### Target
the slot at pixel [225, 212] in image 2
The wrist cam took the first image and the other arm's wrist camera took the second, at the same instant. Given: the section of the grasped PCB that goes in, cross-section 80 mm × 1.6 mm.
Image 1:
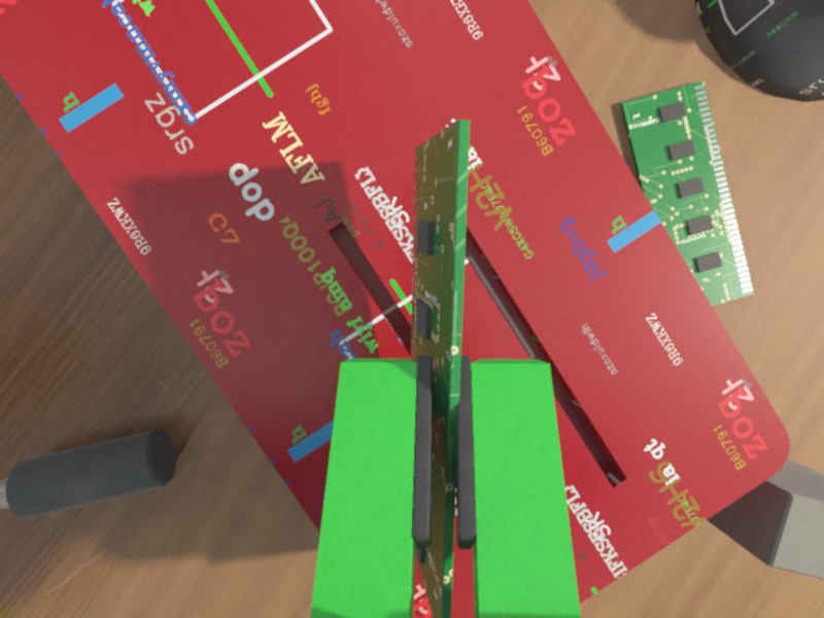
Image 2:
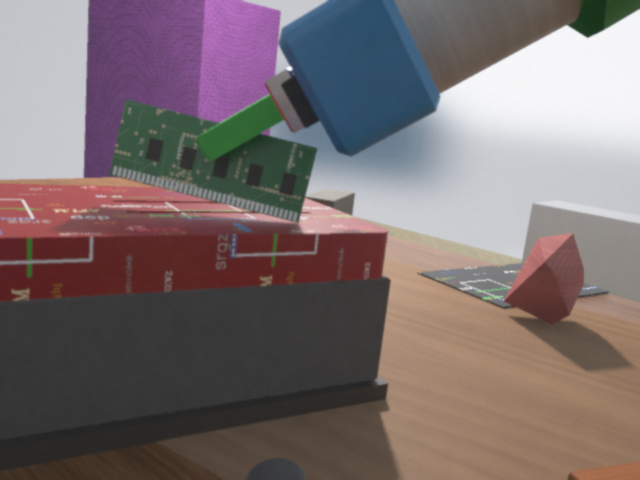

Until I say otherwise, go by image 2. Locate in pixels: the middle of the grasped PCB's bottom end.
[204, 198]
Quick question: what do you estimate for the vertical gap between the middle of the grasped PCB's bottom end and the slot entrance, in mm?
6
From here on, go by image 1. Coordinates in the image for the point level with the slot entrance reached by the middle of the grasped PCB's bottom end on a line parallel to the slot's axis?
[413, 347]
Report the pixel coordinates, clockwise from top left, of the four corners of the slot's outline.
[327, 231], [342, 221], [546, 532], [532, 541]
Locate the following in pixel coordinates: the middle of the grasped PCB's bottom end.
[414, 351]
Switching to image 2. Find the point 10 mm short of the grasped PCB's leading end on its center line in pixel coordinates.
[209, 175]
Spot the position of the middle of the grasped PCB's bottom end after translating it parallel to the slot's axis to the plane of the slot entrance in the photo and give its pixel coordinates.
[203, 212]
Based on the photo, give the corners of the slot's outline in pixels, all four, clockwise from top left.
[125, 210], [308, 211], [312, 213], [127, 212]
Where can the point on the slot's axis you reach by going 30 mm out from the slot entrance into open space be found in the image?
[231, 140]
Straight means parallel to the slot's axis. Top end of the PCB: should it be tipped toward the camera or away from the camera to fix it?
toward
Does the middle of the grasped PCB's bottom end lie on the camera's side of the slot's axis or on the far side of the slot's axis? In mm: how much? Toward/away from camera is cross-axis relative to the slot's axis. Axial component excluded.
4 mm to the camera's side
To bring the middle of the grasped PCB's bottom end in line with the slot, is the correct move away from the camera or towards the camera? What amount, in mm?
4 mm away
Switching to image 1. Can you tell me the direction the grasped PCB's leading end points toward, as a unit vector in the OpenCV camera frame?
[-0.18, -0.19, 0.97]
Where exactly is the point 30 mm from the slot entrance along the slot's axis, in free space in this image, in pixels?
[459, 424]
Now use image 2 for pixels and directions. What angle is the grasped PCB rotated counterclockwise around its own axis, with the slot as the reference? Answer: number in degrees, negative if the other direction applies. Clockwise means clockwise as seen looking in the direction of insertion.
-33
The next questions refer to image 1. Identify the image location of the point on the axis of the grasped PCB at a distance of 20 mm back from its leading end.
[436, 383]
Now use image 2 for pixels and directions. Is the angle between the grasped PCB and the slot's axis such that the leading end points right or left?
left
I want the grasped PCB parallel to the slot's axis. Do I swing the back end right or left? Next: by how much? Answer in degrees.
9° left
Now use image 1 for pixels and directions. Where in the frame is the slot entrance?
[439, 385]
